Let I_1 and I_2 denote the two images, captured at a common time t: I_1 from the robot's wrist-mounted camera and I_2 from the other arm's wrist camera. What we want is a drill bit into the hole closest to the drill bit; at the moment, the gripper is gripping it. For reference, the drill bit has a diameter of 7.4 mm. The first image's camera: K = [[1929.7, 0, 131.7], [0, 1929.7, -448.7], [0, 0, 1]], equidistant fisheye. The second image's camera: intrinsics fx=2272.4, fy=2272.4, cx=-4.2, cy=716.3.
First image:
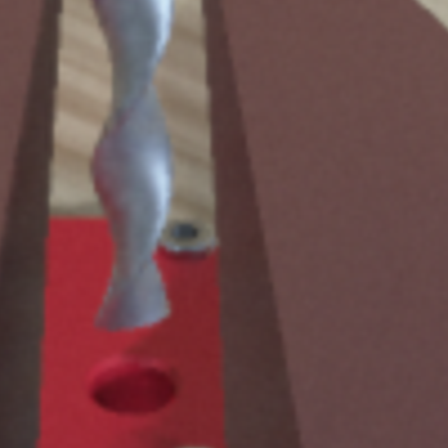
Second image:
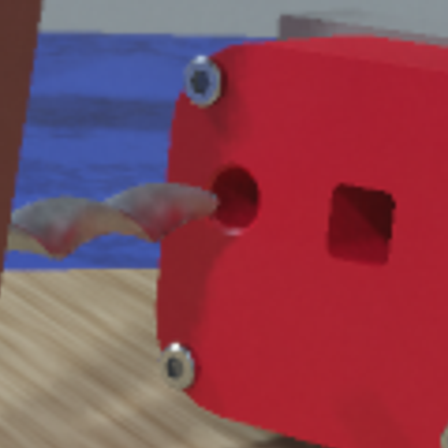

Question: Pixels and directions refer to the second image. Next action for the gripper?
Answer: It's lined up and straight, so slide it straight in.
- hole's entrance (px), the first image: (132, 384)
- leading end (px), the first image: (131, 317)
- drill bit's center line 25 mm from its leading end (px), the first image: (131, 86)
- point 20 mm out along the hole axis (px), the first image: (132, 210)
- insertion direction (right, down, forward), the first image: [0.00, 0.97, 0.24]
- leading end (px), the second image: (195, 206)
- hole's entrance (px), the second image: (232, 199)
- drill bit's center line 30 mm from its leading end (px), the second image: (39, 231)
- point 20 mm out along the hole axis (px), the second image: (135, 215)
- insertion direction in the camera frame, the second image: [0.67, -0.26, 0.70]
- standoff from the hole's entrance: 7.9 mm
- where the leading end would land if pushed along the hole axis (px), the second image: (232, 200)
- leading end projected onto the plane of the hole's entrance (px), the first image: (131, 383)
